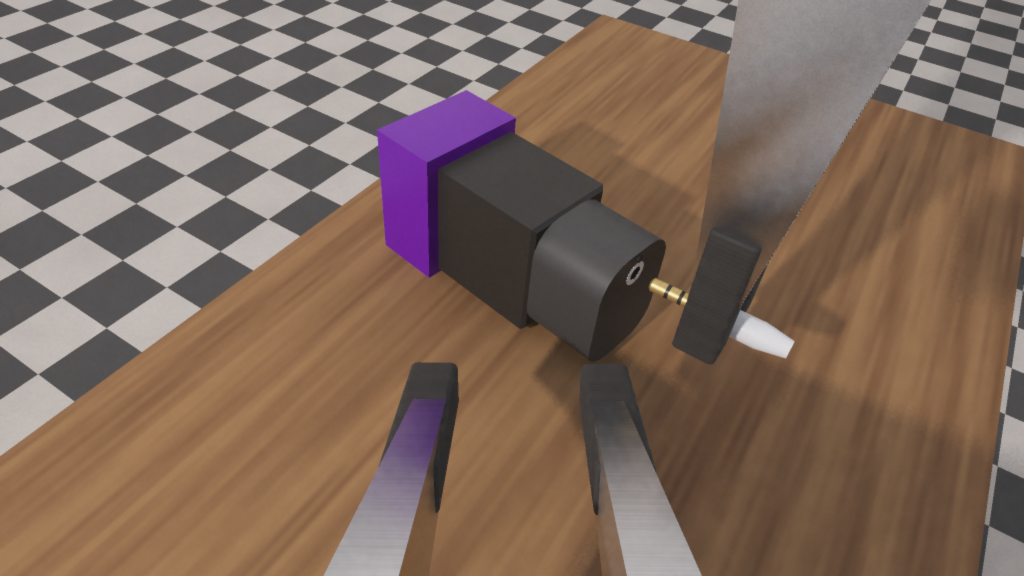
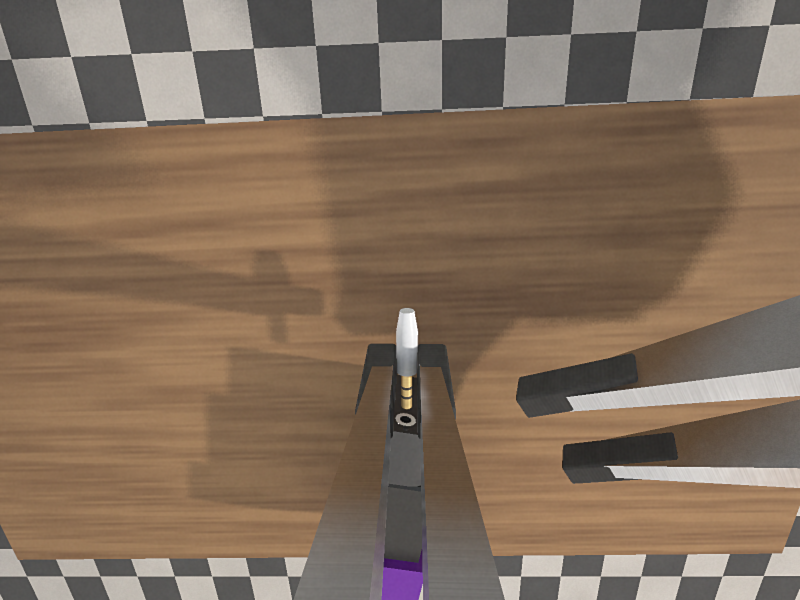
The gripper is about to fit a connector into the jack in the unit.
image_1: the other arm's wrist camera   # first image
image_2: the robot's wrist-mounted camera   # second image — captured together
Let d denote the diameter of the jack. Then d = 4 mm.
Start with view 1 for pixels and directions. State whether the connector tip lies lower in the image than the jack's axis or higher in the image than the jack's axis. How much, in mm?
0.0 mm
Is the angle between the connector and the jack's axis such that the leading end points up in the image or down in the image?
down
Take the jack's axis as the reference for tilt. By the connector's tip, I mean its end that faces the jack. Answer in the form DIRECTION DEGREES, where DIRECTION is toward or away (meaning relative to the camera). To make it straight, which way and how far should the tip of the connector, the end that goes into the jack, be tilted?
away 6.4
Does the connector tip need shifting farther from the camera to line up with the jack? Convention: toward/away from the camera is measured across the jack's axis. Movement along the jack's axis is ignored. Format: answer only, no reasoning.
no
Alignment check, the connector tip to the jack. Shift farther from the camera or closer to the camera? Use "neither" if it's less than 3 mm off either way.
neither
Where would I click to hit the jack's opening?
[635, 273]
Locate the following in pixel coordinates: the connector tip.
[651, 283]
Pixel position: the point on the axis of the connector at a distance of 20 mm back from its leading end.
[727, 319]
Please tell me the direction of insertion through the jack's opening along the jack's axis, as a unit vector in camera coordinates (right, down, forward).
[-0.72, -0.52, 0.46]
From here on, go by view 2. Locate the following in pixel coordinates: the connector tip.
[406, 407]
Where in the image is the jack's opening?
[405, 419]
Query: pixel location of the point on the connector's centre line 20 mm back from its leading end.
[406, 354]
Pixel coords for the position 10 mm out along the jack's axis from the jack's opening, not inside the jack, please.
[410, 394]
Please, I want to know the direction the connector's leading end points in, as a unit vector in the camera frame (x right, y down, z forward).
[0.00, 0.93, 0.37]
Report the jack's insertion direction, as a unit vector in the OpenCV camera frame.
[-0.16, 0.92, 0.37]
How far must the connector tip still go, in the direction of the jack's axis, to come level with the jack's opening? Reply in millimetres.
4.7 mm
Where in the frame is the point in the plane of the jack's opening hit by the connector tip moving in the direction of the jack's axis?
[404, 418]
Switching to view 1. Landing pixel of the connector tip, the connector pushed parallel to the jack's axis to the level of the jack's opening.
[635, 273]
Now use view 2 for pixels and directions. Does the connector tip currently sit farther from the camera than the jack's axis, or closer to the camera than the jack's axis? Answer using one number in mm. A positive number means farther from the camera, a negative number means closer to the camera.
0.4
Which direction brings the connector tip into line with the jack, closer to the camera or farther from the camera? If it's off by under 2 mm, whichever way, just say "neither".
neither
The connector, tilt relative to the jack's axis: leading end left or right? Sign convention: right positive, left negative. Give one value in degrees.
9.2
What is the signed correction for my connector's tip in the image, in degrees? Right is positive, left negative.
-9.2°
